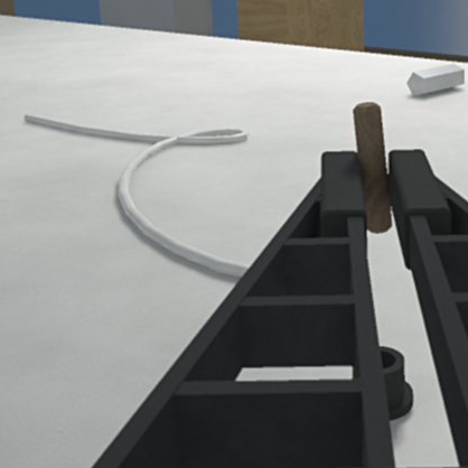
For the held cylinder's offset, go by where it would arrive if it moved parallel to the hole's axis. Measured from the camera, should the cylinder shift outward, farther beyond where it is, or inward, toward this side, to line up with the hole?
Outward

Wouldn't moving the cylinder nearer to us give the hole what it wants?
No

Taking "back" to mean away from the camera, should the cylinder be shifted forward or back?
back

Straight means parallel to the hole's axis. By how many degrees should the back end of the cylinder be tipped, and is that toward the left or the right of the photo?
5°, toward the right.
